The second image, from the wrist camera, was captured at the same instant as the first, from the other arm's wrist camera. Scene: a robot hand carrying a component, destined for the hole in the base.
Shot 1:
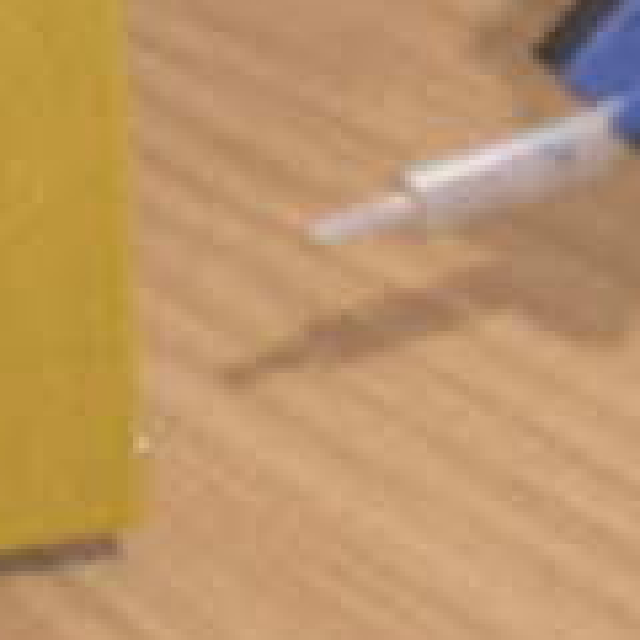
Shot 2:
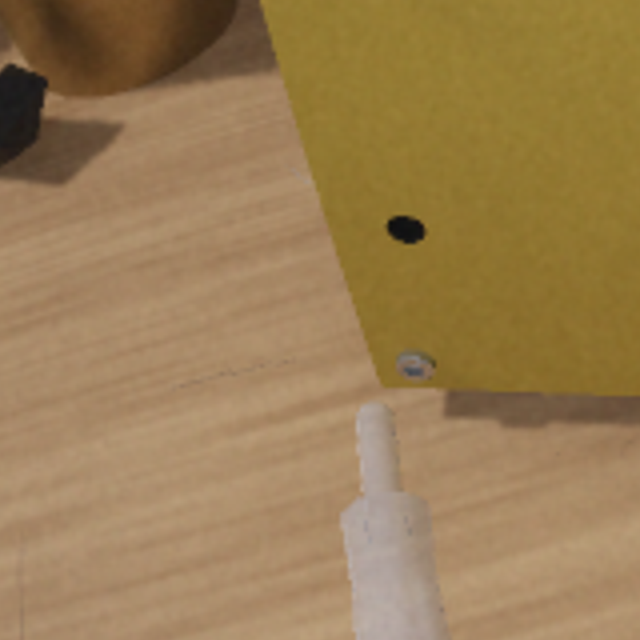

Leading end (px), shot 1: [307, 240]
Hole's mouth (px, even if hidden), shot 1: [113, 236]
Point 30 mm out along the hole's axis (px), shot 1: [409, 192]
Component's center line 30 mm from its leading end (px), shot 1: [550, 160]
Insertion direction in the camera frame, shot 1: [-0.96, 0.14, -0.24]
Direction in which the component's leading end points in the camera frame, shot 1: [-0.84, 0.27, -0.46]
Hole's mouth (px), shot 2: [406, 229]
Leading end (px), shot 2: [374, 410]
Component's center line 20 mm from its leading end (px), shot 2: [397, 604]
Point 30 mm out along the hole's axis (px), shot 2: [343, 489]
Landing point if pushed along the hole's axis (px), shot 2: [411, 253]
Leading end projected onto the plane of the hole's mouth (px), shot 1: [114, 270]
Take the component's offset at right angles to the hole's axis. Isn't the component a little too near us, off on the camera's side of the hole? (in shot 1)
No
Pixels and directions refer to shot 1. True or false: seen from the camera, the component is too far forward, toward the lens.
False
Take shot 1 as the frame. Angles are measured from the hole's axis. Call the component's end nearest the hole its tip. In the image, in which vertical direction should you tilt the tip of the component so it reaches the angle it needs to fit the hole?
Up
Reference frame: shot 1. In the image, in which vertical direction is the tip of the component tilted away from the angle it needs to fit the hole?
Down
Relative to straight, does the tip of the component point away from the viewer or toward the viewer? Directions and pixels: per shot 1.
toward
